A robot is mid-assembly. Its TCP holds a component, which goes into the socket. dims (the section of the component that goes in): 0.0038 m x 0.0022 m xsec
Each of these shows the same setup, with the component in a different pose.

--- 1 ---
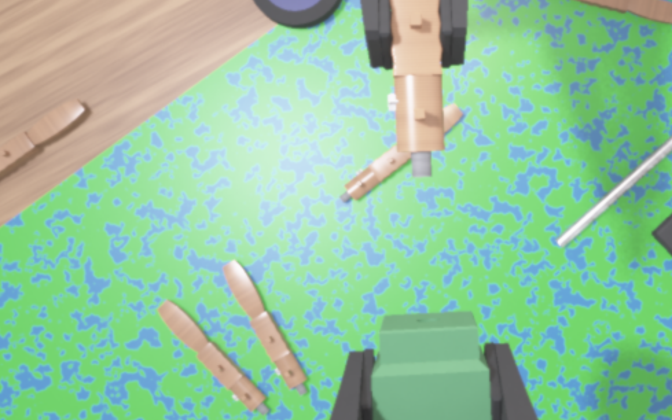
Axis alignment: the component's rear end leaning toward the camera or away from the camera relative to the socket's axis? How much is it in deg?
0°

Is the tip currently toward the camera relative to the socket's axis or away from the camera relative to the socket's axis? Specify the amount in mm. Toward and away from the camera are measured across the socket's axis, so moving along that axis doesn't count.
0.0 mm

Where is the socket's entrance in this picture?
(428, 320)

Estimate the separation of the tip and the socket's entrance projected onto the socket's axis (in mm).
26.8 mm

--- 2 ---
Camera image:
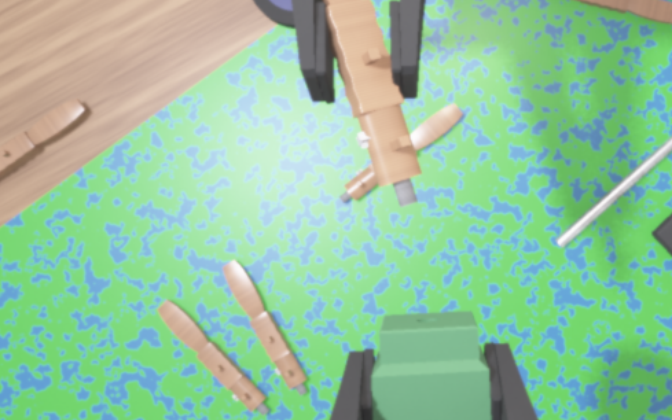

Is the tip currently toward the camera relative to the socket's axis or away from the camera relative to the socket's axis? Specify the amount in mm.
Away, 2.6 mm

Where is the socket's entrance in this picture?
(428, 320)

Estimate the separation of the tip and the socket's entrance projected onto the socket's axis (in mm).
21.6 mm

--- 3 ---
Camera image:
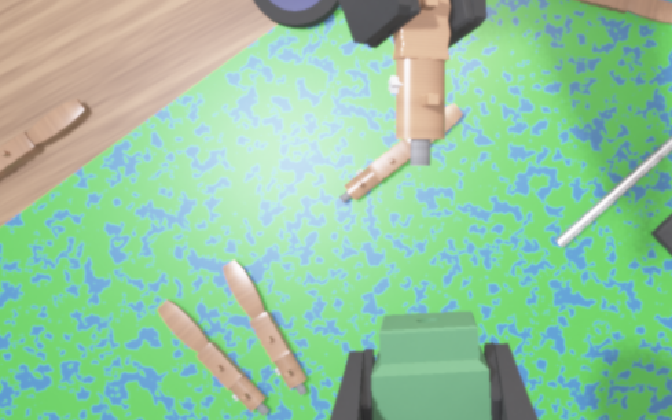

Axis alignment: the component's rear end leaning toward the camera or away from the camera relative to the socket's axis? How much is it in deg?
Toward, 1°

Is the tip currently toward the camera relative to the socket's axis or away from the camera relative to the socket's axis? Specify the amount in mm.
Toward, 6.8 mm

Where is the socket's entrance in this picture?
(428, 320)

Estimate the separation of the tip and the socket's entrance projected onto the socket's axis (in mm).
28.9 mm
